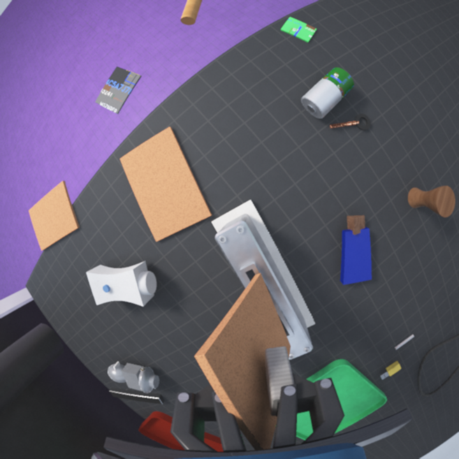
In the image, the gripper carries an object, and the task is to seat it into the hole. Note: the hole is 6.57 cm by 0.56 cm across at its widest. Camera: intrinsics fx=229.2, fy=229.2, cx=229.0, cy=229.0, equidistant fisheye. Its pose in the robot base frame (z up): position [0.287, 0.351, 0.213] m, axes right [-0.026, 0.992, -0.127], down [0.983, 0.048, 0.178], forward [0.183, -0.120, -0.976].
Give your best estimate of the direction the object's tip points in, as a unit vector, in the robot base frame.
[0.06, 0.19, -0.98]
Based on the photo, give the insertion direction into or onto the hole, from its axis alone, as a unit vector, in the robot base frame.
[0.00, 0.00, -1.00]
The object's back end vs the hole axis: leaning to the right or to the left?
Left
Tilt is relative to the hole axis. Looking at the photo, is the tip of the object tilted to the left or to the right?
To the right.
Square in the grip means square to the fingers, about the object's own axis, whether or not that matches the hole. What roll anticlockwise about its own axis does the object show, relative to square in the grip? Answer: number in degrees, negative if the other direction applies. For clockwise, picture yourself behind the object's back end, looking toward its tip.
18
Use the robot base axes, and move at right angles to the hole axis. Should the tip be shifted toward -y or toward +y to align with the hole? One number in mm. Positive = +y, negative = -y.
-3.8
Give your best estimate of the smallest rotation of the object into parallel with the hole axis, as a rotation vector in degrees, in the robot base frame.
[-11, 4, 0]
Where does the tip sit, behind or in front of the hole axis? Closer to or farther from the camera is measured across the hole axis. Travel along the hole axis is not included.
Behind
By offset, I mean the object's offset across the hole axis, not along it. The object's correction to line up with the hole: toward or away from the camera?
Toward
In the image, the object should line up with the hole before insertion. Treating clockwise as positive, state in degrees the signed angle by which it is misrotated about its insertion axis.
+5°
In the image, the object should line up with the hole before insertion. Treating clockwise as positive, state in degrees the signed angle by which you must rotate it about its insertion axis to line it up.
-5°
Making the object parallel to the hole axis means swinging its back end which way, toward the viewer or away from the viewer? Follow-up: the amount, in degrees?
Away, 5 deg
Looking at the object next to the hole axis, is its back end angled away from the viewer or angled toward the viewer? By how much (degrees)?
Toward, 5 deg
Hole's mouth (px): [269, 306]
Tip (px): [274, 312]
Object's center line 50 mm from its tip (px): [261, 351]
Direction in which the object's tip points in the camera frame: [0.31, -0.10, 0.94]
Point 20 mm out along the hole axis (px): [270, 320]
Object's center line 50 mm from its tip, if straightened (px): [278, 357]
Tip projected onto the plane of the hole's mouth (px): [273, 308]
